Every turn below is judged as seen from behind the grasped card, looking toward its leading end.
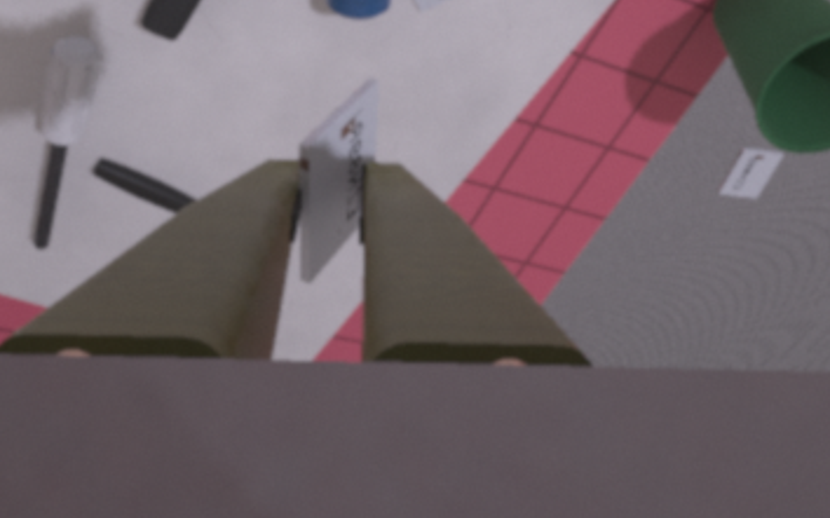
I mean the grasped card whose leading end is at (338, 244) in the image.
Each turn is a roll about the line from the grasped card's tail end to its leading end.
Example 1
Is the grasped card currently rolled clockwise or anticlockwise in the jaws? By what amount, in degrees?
28.5° clockwise
